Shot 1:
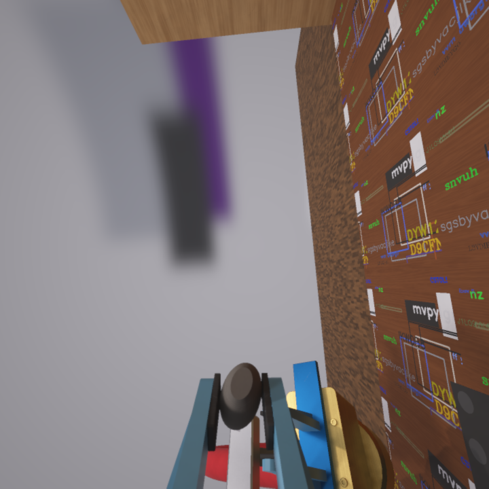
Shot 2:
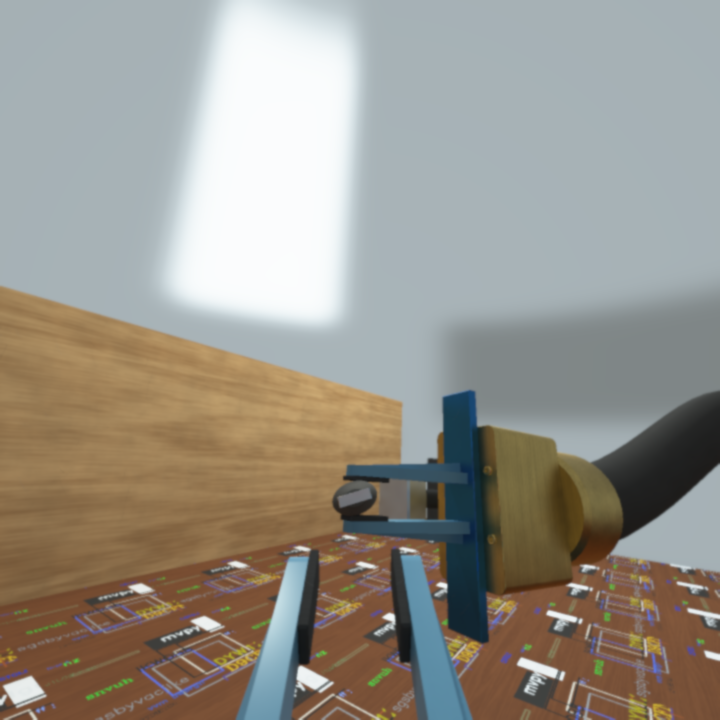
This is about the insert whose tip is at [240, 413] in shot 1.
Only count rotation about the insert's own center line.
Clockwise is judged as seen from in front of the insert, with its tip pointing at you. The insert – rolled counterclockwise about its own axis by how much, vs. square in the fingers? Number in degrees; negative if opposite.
+19
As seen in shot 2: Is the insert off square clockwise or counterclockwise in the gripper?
Counterclockwise
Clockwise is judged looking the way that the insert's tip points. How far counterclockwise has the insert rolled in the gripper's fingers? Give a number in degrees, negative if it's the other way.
-19
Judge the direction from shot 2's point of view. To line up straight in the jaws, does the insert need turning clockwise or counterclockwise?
Clockwise
